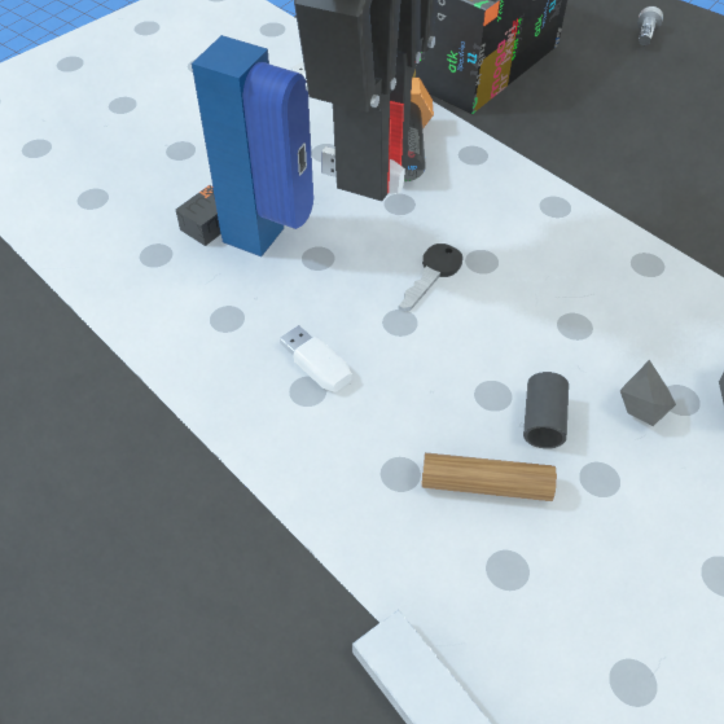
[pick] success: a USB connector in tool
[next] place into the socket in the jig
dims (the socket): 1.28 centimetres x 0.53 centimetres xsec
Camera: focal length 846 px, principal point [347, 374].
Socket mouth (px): [302, 159]
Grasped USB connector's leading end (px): [323, 159]
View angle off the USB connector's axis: 70 degrees
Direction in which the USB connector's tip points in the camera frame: [-0.92, -0.31, 0.24]
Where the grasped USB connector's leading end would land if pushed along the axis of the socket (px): [305, 154]
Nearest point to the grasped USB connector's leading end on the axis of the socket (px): [320, 165]
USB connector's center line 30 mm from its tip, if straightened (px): [382, 179]
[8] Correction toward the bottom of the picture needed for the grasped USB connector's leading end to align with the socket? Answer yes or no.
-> Yes
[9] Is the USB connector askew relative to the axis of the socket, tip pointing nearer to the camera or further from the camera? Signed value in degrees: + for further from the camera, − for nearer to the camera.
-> -3
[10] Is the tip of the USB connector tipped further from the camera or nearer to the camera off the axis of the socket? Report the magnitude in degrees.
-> Nearer, 3 degrees
